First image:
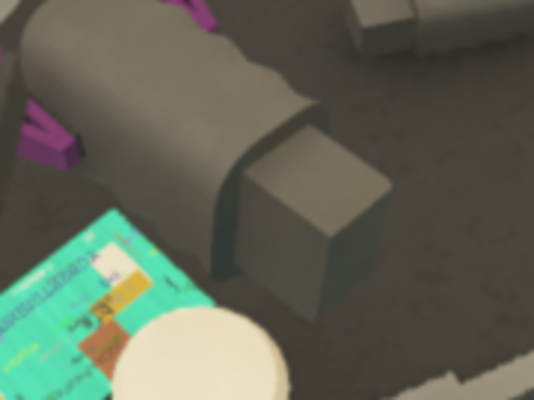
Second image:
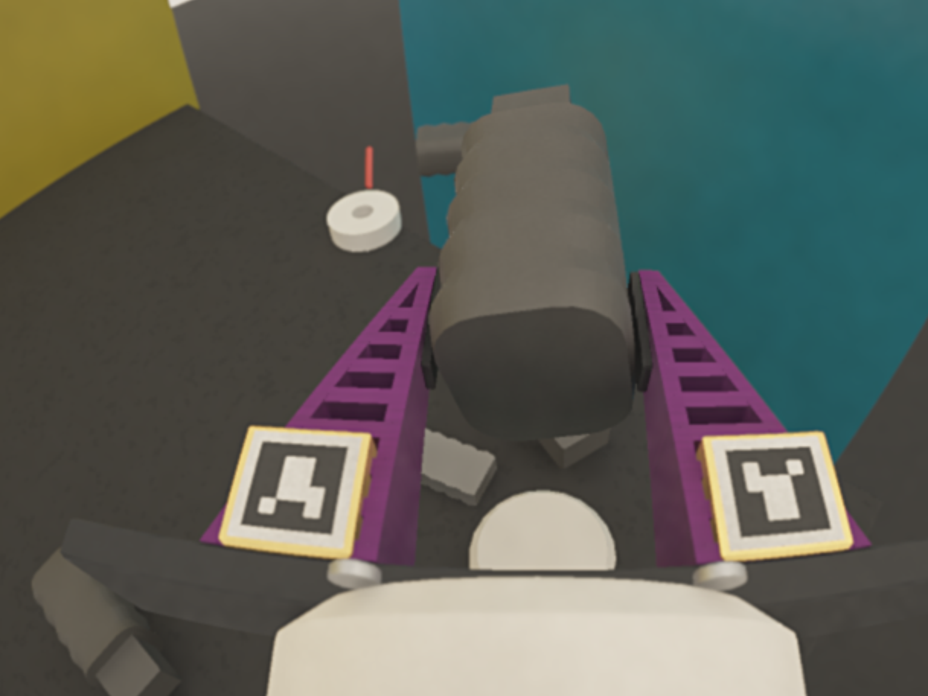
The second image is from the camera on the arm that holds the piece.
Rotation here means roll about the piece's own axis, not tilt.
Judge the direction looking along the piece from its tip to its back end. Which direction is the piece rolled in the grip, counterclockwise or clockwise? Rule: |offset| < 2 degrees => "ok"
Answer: Clockwise
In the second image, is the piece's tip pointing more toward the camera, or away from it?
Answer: Away
